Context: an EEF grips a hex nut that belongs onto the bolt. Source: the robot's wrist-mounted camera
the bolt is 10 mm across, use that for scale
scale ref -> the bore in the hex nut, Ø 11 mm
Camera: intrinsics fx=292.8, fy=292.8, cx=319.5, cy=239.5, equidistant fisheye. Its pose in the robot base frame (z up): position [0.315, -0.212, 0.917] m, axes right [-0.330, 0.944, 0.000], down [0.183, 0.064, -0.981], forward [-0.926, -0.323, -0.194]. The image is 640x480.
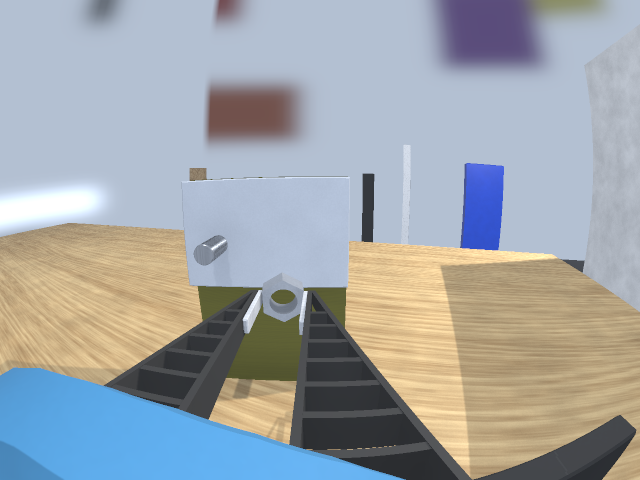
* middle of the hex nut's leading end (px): (283, 292)
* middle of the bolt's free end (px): (203, 255)
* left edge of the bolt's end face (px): (193, 255)
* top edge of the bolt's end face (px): (202, 244)
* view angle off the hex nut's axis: 26°
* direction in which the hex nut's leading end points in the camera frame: [-0.13, -0.27, 0.95]
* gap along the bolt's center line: 7 mm
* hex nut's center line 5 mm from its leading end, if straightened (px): (281, 297)
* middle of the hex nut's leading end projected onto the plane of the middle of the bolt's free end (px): (284, 286)
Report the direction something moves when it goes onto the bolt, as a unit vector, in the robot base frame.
[-0.94, -0.35, 0.00]
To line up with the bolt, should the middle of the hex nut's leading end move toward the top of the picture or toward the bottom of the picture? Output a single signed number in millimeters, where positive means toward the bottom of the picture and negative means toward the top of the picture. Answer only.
-14
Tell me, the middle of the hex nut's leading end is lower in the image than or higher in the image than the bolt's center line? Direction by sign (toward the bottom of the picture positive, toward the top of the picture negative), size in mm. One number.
+14
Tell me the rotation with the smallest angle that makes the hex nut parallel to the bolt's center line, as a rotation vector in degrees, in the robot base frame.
[2, -4, -6]
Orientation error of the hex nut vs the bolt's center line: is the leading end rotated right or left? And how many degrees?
left, 6°
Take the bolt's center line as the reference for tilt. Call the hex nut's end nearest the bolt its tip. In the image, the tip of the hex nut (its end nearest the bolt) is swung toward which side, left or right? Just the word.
left
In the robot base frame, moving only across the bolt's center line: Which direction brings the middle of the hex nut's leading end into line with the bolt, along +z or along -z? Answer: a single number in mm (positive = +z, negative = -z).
+14
